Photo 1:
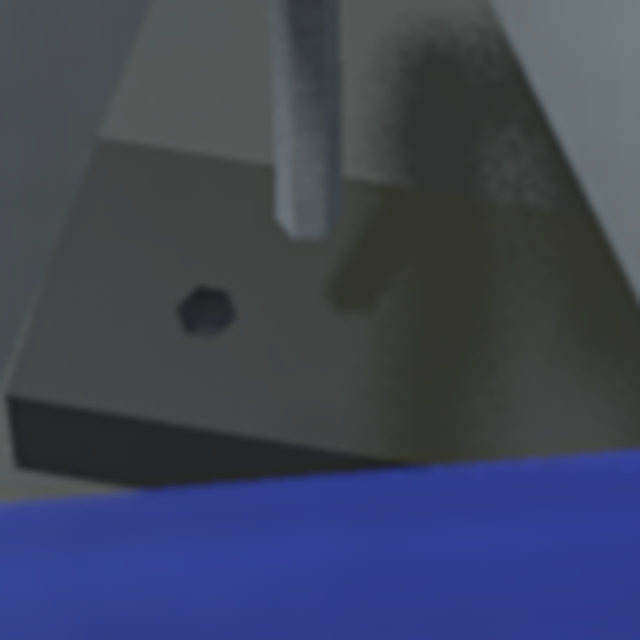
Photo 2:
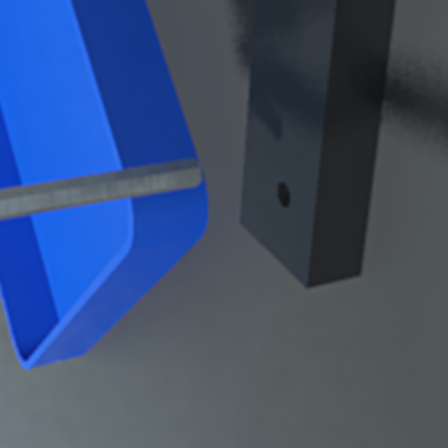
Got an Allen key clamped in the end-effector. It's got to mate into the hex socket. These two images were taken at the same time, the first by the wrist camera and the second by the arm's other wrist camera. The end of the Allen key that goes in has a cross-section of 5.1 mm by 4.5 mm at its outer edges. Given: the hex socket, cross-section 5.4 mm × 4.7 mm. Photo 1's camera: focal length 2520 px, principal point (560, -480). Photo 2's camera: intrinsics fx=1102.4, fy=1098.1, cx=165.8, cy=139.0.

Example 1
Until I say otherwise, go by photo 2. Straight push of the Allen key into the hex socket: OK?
No. Tilt the Allen key's tail end 5° to the near side, pivoting on its tip. Roll it 14° clockwise, as seen from its tail end. Shift the Allen key 6.9 mm toward the bottom of the picture and 6.5 mm to the far side. Then guide it straight in.
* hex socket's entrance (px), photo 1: (206, 311)
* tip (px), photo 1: (309, 217)
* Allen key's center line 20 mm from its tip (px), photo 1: (306, 40)
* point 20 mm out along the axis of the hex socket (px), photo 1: (200, 171)
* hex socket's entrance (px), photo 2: (283, 194)
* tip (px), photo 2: (197, 171)
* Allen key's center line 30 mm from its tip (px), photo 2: (26, 200)
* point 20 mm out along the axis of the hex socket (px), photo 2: (185, 214)
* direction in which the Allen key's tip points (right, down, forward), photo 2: [0.94, -0.15, 0.30]
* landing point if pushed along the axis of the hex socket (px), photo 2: (293, 154)
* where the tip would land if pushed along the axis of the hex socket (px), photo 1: (308, 350)

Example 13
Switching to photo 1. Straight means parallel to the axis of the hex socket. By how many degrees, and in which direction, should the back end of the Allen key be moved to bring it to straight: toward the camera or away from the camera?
5°, toward the camera

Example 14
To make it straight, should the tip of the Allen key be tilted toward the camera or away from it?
The tip should be tilted 5° away from the camera.
